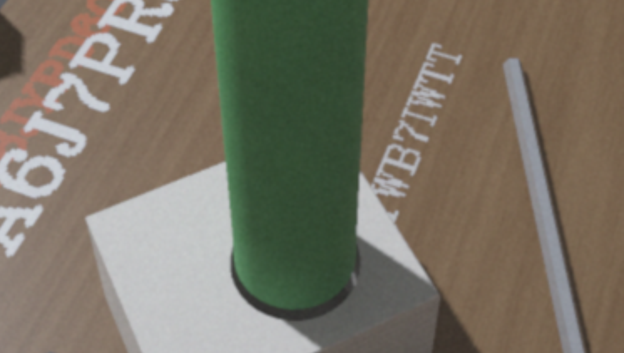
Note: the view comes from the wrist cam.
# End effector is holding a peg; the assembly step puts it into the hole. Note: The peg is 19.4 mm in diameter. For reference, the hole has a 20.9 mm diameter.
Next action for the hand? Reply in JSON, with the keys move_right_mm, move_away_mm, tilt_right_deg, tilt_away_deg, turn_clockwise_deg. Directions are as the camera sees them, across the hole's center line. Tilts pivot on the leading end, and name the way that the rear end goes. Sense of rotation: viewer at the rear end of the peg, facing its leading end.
{"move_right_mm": 0.0, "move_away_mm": -0.5, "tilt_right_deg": 0, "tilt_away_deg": 0, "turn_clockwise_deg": 0}
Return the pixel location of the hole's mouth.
(295, 261)
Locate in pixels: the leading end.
(295, 253)
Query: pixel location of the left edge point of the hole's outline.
(229, 262)
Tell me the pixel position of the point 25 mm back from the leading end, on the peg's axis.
(293, 160)
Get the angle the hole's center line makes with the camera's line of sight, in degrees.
31
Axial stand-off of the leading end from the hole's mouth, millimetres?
1 mm
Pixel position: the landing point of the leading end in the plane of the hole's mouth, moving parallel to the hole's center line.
(295, 258)
